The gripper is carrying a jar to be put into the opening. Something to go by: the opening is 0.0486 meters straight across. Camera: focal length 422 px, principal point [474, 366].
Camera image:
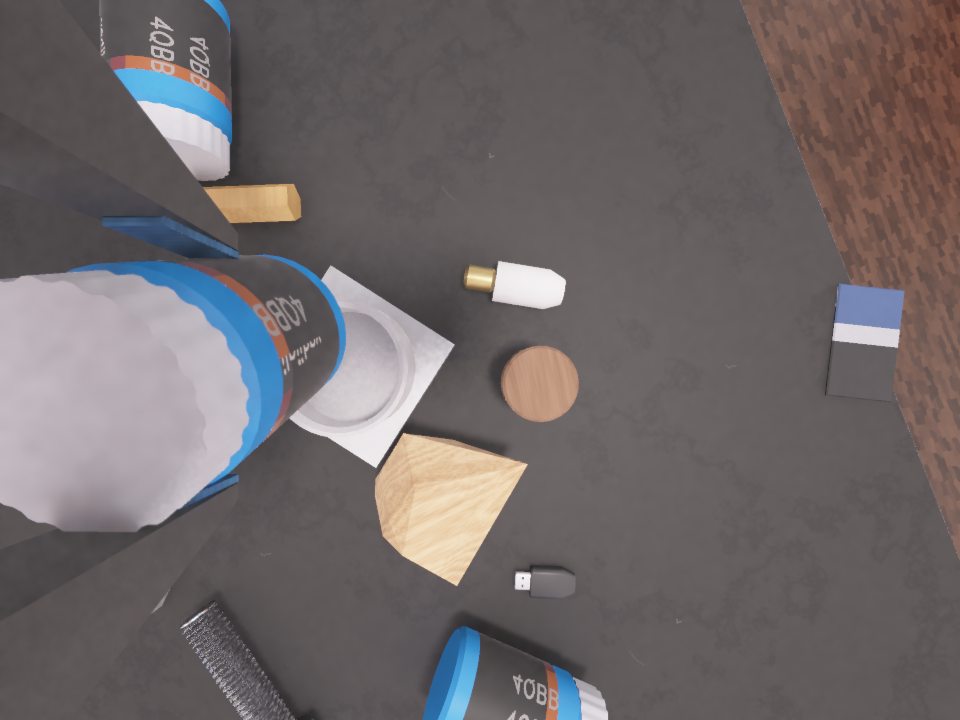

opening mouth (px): [337, 367]
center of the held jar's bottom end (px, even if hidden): [275, 329]
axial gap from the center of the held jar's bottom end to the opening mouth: 41.8 mm
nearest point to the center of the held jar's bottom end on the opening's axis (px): [292, 369]
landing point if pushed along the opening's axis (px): [324, 337]
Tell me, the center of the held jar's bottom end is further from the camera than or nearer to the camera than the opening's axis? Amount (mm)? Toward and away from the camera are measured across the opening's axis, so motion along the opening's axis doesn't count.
further, 5.8 mm
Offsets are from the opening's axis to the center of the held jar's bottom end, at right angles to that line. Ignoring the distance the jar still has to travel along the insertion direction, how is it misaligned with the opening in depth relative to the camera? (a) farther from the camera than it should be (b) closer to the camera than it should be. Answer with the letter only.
a
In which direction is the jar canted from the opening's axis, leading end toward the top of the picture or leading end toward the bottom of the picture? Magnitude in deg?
up, 16°
